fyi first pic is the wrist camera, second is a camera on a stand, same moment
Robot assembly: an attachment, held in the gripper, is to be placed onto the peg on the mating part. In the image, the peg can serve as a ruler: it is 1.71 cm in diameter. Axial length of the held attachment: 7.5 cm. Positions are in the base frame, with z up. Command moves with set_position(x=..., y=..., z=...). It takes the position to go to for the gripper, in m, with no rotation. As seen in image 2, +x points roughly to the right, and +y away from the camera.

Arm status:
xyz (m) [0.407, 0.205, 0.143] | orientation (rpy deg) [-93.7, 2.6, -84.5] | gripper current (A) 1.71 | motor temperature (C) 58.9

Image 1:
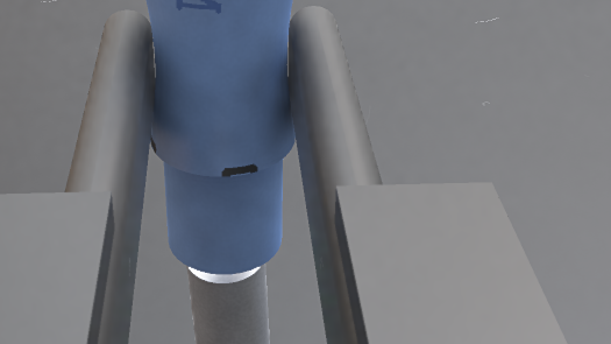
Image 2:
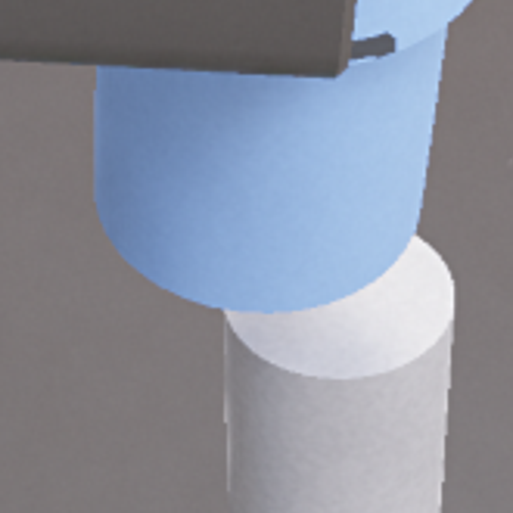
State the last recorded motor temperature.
58.9 C
